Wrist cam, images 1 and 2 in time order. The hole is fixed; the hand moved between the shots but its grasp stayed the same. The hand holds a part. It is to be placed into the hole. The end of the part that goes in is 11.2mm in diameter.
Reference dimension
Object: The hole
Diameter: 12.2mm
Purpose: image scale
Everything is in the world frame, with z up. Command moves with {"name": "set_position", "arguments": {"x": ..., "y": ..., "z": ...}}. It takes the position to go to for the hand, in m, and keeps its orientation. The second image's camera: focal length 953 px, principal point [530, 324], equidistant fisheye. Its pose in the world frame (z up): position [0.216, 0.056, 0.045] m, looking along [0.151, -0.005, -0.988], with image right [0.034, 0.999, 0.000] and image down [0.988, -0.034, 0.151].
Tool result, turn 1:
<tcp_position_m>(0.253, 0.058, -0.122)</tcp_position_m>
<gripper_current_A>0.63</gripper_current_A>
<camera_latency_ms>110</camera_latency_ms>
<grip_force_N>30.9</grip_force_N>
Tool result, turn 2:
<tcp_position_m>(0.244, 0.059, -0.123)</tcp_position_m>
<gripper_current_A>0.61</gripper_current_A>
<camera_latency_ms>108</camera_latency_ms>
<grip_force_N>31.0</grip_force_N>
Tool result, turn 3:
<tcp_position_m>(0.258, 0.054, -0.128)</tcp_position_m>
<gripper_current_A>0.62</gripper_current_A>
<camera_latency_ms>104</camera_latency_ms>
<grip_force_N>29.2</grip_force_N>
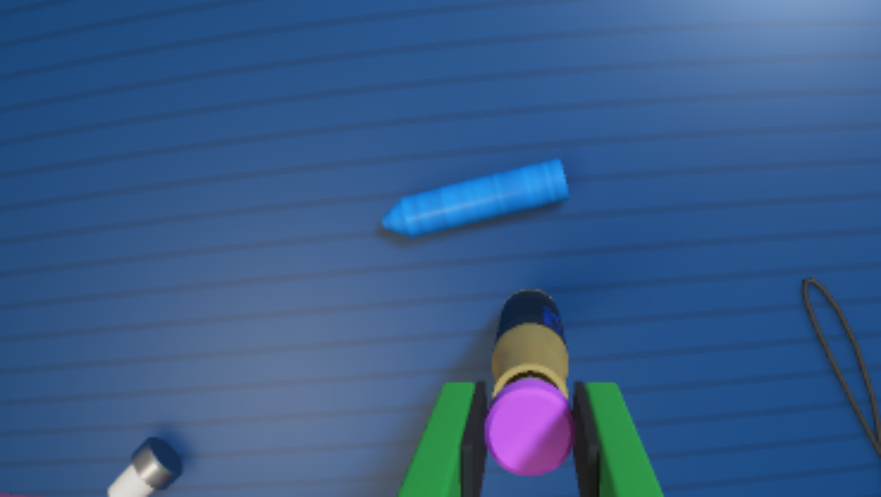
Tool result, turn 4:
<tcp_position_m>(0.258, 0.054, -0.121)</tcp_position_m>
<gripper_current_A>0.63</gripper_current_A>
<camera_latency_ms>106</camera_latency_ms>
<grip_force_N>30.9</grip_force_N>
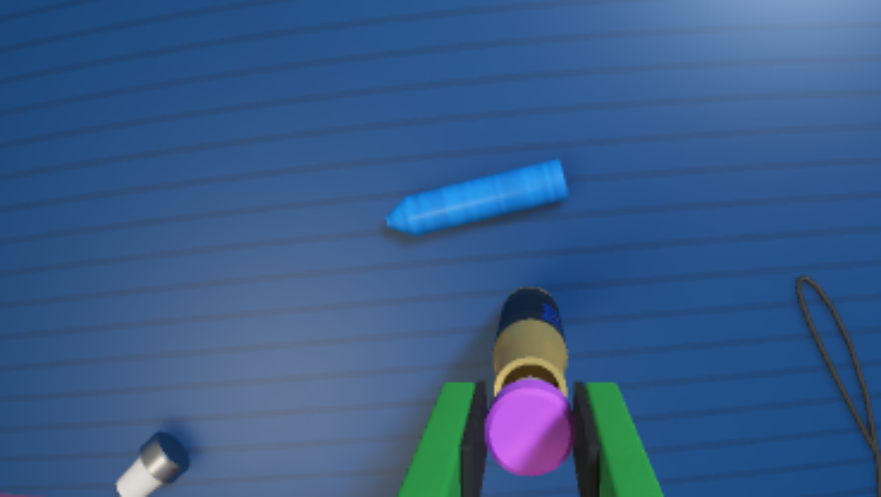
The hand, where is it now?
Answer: (0.258, 0.054, -0.121)

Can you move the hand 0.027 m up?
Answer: {"name": "set_position", "arguments": {"x": 0.258, "y": 0.054, "z": -0.094}}
